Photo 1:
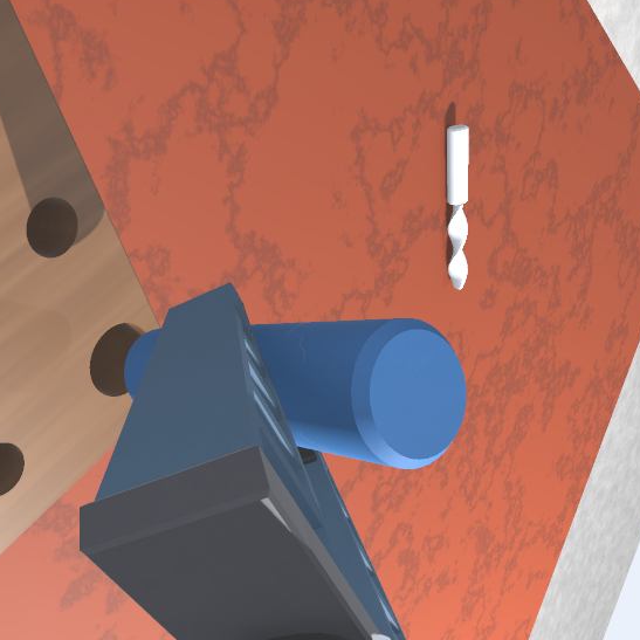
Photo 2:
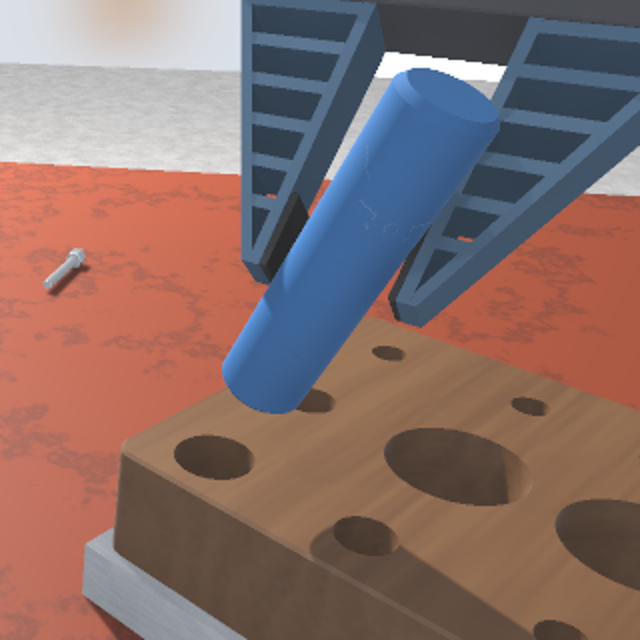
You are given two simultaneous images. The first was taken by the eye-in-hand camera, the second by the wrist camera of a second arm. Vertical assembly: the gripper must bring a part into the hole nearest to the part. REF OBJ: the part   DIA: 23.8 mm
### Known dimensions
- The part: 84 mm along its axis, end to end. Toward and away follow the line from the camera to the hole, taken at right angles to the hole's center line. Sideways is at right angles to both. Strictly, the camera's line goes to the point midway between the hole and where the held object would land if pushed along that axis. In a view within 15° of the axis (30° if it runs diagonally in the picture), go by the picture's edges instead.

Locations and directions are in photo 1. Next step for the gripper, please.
Swing the part's tail end 9 degrees toward the bottom of the picture and 19 degrees away from the viewer, pivoting on its tip. Shift the part 1.8 mm toward the bottom of the picture and 8.9 mm away from the viewer. Then guide it straight in.
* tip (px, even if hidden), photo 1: (160, 371)
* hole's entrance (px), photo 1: (121, 360)
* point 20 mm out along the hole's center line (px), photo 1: (163, 379)
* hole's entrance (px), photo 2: (214, 456)
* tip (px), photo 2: (258, 386)
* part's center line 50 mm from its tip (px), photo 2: (358, 235)
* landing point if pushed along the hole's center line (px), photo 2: (243, 465)
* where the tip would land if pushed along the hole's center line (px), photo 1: (103, 345)
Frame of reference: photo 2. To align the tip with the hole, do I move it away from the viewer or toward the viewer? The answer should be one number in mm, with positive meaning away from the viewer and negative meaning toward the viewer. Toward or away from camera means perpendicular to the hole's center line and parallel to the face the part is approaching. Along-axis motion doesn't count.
2.0
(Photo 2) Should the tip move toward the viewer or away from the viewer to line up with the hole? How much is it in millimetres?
away, 2.0 mm
